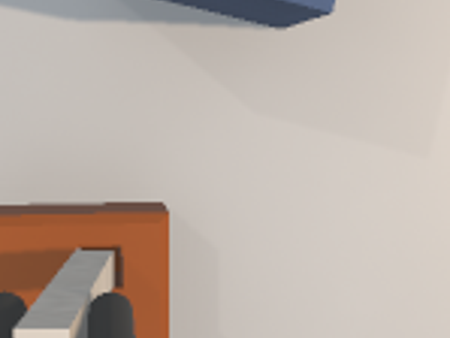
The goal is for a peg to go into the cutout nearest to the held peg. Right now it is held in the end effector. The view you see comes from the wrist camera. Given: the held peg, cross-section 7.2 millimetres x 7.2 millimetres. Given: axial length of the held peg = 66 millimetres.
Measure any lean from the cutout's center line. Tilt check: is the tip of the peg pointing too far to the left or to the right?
right
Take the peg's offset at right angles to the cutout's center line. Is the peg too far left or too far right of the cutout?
left
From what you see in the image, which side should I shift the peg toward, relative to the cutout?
The right
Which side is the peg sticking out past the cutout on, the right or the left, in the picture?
left
